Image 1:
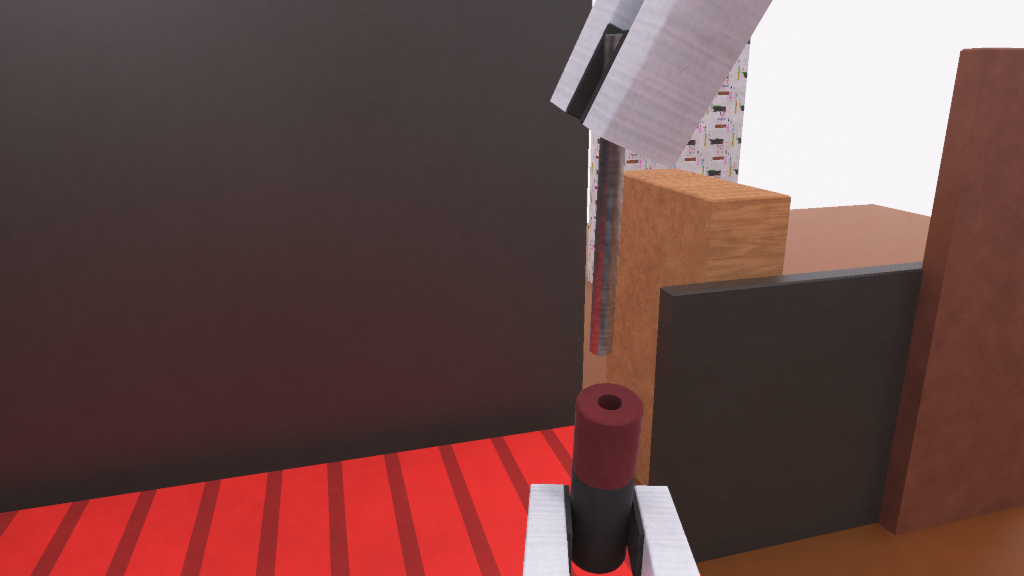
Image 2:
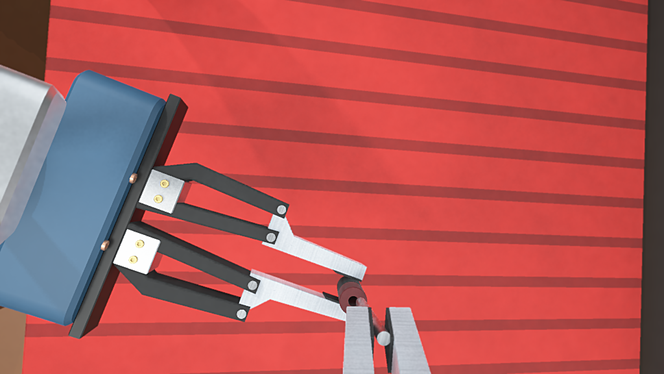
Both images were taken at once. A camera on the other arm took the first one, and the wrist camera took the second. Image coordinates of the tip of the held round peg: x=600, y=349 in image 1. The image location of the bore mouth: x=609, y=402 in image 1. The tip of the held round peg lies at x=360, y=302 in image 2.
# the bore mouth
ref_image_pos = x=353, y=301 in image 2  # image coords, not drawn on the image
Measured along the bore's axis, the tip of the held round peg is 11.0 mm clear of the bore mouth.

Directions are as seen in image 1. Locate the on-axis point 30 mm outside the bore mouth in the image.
x=622, y=265

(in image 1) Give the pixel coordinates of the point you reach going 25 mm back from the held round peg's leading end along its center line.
x=607, y=227

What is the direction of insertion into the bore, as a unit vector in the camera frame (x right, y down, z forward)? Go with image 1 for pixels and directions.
[-0.01, 0.88, 0.47]

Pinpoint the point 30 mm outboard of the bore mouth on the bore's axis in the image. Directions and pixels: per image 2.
x=358, y=315

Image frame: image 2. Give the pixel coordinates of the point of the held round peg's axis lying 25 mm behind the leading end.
x=369, y=315

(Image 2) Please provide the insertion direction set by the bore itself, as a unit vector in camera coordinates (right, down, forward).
[-0.02, 0.08, 1.00]

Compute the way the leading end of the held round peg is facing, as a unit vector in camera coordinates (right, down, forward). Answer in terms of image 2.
[-0.07, 0.08, 0.99]

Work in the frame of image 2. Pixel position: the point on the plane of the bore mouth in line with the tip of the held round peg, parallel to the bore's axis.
x=358, y=297

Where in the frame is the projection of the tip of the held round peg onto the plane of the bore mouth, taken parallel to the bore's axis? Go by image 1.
x=597, y=396

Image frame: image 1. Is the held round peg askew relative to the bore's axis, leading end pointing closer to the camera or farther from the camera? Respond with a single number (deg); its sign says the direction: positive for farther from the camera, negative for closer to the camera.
-2.4

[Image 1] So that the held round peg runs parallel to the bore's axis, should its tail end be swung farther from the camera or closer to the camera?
Closer

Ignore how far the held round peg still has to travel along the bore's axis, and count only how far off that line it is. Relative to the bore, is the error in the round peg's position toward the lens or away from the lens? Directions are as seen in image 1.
Away from the lens

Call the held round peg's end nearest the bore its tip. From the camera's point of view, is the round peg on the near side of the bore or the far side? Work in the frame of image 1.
The far side.

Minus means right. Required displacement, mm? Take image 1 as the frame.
-2.6 mm

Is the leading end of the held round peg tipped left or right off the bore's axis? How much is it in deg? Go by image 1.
1.1° right
